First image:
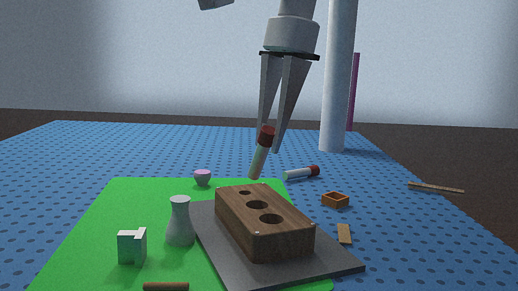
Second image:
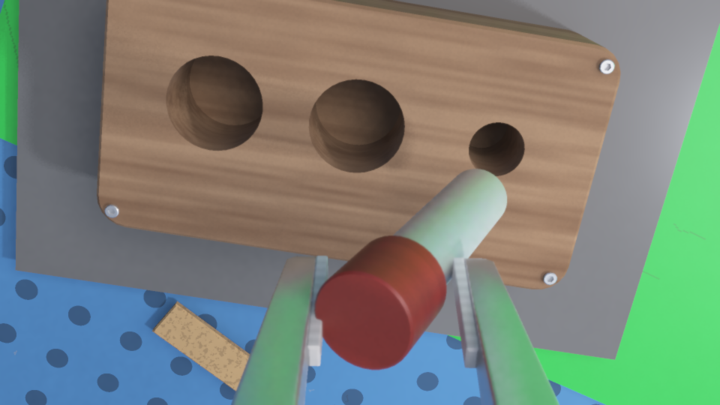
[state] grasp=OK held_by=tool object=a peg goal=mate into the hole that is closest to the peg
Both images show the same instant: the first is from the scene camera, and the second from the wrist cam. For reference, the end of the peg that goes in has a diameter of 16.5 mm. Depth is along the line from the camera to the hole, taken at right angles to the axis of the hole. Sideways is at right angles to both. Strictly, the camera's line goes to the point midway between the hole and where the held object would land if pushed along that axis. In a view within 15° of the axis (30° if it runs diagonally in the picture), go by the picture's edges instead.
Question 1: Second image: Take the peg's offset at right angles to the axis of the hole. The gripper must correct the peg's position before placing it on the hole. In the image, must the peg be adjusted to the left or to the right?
To the right

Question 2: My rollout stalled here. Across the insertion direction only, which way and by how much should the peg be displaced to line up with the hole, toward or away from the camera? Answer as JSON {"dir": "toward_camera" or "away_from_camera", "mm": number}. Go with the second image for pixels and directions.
{"dir": "toward_camera", "mm": 1.9}

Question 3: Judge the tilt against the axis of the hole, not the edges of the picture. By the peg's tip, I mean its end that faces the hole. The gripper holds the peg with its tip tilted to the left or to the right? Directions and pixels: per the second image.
The tip is tilted to the right.

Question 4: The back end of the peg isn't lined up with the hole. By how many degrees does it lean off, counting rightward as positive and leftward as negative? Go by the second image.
-22.0°
